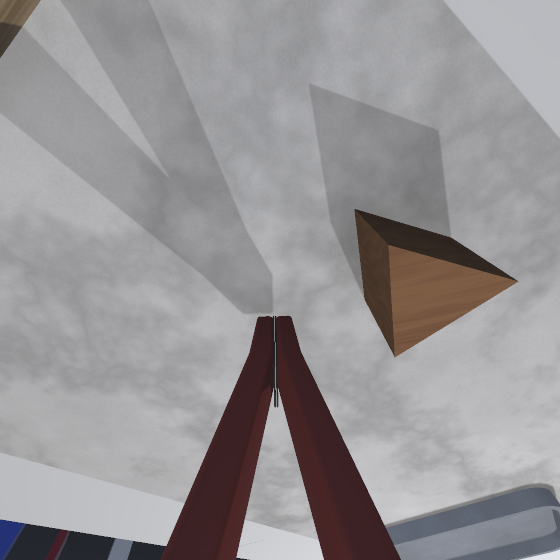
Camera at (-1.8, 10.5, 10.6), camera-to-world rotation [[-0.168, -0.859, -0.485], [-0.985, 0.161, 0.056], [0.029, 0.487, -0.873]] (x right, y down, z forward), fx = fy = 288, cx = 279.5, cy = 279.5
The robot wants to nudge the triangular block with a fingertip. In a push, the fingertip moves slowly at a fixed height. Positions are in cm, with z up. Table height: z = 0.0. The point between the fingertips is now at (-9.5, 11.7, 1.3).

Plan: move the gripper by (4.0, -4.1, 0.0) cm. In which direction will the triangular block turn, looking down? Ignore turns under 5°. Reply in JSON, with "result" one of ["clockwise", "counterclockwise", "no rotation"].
{"result": "clockwise"}

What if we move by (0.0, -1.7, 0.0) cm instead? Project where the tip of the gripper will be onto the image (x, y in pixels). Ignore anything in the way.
(315, 329)

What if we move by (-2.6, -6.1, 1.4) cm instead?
(434, 386)
